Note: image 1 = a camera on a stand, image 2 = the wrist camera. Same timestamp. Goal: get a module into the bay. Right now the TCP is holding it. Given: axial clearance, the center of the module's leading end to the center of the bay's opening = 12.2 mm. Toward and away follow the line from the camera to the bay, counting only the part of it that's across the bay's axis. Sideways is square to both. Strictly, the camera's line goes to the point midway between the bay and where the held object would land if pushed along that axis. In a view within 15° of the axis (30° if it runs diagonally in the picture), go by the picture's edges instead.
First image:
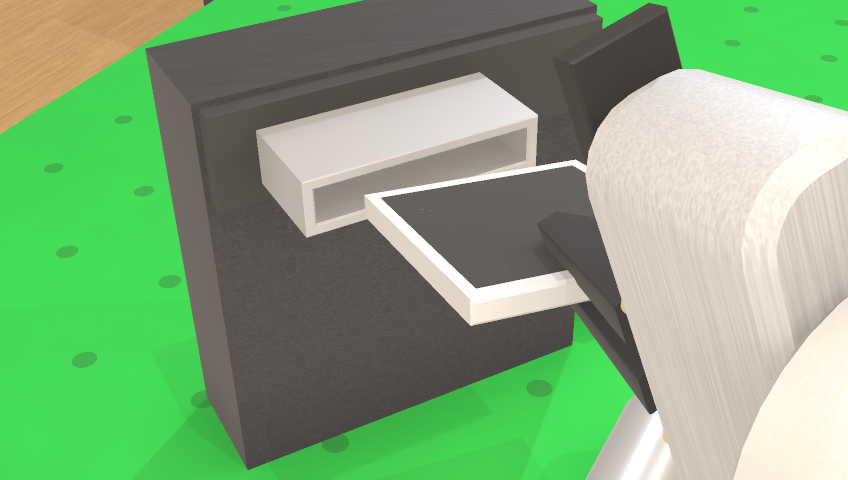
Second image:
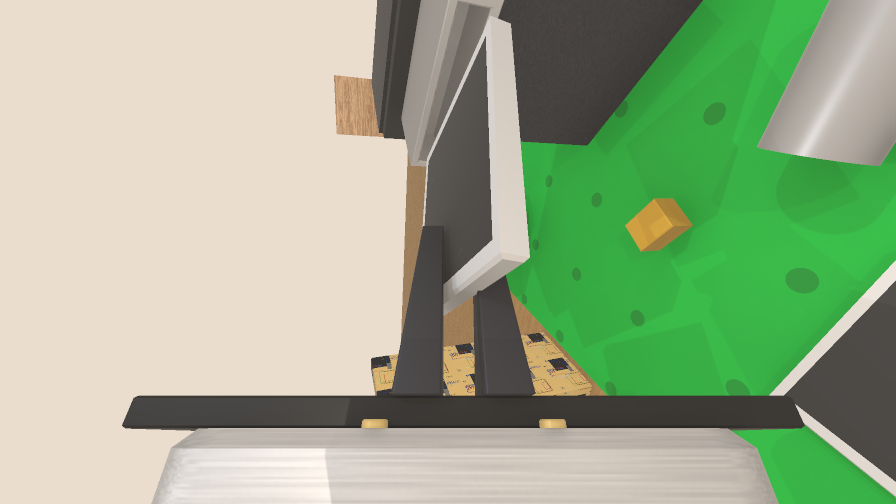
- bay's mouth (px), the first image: (426, 175)
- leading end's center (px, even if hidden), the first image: (472, 186)
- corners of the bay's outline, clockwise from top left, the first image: (314, 190), (528, 128), (527, 161), (317, 224)
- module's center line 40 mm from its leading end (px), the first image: (536, 234)
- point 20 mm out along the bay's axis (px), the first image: (461, 207)
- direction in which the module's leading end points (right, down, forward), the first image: [-0.36, -0.34, 0.87]
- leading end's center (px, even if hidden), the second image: (459, 104)
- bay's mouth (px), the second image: (447, 100)
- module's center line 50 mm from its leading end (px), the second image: (457, 225)
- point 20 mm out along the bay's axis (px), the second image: (458, 136)
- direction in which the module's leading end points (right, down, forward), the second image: [0.03, -0.91, 0.41]
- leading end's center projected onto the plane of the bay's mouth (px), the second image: (452, 82)
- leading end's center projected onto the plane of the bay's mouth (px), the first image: (450, 167)
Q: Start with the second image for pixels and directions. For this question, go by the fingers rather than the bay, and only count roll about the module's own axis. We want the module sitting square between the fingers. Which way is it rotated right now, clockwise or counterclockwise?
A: Right now it's rotated clockwise, by 19°.
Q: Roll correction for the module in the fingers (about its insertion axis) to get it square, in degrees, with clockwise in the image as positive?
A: -19°
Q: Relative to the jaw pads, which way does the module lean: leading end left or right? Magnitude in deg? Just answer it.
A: right, 1 degree
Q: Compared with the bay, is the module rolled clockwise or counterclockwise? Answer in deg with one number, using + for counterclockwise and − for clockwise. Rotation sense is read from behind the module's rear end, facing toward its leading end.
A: -4
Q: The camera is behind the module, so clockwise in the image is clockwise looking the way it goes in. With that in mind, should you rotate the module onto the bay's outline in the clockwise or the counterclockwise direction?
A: Rotate it in the counterclockwise direction.
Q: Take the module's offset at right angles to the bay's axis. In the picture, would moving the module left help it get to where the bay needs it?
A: Yes
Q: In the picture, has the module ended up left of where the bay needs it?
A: No
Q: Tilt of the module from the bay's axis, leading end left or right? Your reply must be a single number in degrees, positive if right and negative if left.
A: 13
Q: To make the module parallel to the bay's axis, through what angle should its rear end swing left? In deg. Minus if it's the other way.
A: -13
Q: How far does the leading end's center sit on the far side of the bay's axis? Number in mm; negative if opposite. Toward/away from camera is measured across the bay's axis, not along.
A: -7.0
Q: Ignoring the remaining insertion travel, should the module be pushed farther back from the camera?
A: Yes.
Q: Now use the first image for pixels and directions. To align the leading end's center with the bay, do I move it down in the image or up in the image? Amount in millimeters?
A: down, 6.3 mm
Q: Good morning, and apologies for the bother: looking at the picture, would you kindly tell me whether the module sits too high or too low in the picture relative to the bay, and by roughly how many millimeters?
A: Too high, by 6.3 mm
